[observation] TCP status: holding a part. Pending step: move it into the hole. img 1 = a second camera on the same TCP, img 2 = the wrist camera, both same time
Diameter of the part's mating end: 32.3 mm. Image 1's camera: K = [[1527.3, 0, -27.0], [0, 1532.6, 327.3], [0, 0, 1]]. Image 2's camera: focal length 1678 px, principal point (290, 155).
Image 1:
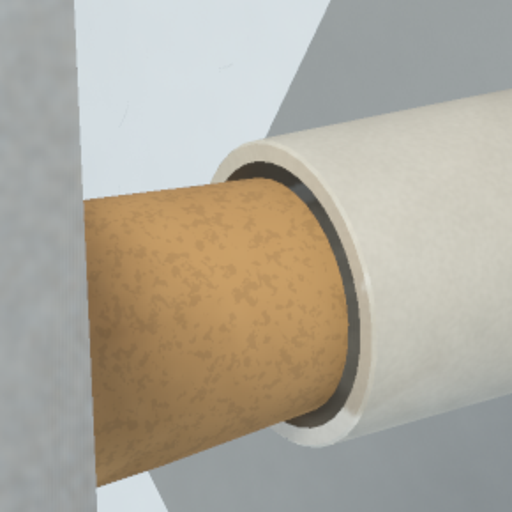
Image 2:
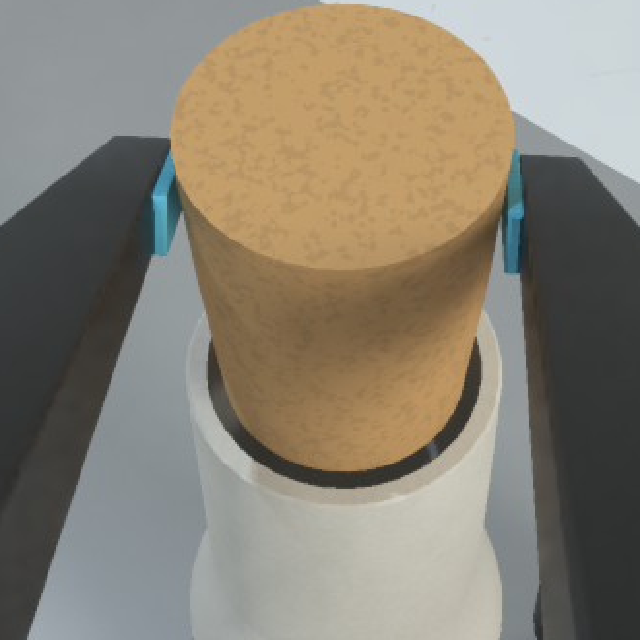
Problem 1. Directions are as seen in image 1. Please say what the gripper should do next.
It's lined up and straight, so guide it straight in.
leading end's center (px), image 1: (276, 295)
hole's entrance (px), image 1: (277, 295)
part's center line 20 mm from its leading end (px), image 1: (131, 331)
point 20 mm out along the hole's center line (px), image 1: (133, 330)
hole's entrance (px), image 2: (343, 364)
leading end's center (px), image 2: (343, 363)
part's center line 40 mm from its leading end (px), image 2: (341, 155)
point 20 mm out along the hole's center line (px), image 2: (342, 269)
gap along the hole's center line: 0 mm
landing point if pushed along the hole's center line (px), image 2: (343, 363)
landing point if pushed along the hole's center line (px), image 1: (277, 295)

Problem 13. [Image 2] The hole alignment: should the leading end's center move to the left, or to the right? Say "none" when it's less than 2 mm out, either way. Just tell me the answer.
none
